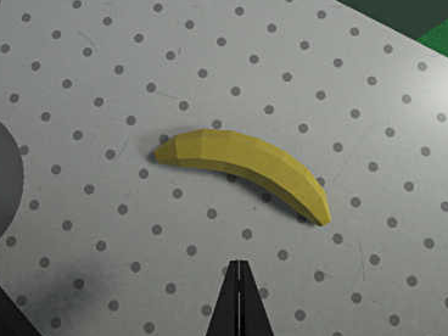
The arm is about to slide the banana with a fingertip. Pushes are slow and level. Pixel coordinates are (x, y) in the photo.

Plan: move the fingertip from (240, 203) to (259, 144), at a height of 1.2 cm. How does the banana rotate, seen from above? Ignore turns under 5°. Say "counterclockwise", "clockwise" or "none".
counterclockwise
